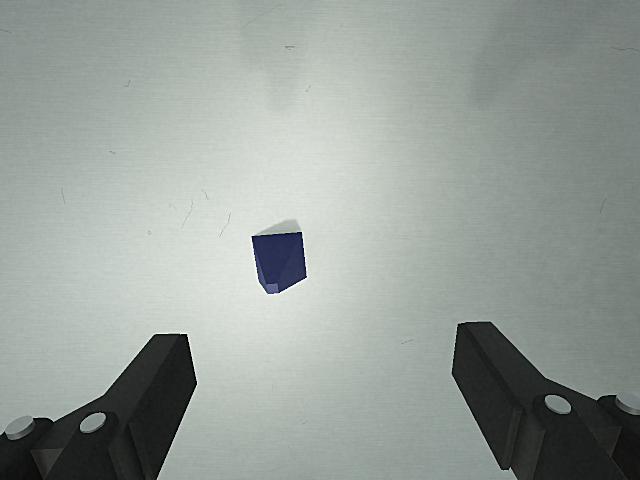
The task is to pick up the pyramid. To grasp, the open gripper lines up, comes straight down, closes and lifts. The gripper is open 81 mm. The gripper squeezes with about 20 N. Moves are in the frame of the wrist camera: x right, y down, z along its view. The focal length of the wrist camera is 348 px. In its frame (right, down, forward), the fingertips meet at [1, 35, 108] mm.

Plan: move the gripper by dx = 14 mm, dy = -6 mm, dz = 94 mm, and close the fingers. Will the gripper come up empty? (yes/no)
yes

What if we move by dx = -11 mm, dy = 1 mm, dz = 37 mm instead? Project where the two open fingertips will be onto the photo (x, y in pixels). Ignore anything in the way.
[197, 330] and [392, 322]

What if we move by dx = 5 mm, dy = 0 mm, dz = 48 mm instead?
[242, 322] and [422, 315]

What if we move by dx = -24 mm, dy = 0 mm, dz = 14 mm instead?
[137, 345] and [368, 336]

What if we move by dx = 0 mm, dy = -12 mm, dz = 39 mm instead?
[226, 299] and [418, 292]

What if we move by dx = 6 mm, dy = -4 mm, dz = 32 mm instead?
[237, 322] and [437, 314]

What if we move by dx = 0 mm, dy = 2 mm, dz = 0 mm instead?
[192, 365] and [453, 355]

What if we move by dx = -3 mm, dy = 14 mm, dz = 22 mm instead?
[205, 376] and [422, 368]

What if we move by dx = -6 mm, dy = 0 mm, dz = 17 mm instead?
[191, 342] and [417, 334]
